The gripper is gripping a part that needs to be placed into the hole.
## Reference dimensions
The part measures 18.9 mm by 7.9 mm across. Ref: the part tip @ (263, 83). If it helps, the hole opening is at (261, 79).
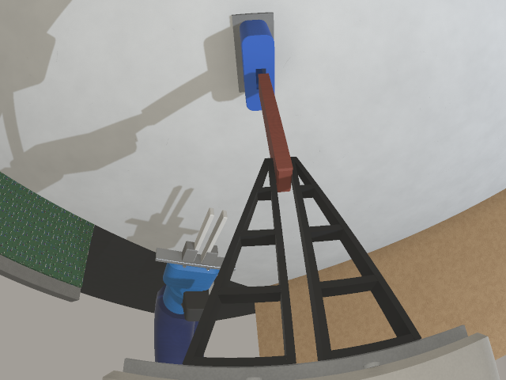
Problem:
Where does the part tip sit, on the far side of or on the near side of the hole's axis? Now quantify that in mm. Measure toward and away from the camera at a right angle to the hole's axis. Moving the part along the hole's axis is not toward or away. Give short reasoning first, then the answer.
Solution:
Tip at (263, 83), hole at (261, 79)
Gap along the axis ≈ 7.2 mm
Pushed straight in, it lands at (262, 79)
Its miss has a component of 0.4 px to the far side
Scale that way ≈ 1.06 px/mm
Offset = 0.4 / 1.06 = 0.4 mm
Final answer: Far side, 0.4 mm

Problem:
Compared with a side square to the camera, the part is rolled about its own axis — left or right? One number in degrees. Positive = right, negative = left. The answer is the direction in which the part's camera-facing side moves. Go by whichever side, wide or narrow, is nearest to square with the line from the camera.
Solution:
10

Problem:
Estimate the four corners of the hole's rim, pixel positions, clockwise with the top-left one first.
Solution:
(255, 69), (266, 68), (266, 88), (256, 89)

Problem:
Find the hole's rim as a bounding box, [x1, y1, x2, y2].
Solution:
[255, 68, 266, 89]

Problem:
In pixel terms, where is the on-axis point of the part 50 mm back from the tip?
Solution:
(272, 122)

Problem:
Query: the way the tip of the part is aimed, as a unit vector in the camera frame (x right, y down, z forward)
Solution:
[-0.09, -0.79, 0.60]

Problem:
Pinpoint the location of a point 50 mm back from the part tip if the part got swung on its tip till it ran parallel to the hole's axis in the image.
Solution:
(272, 122)
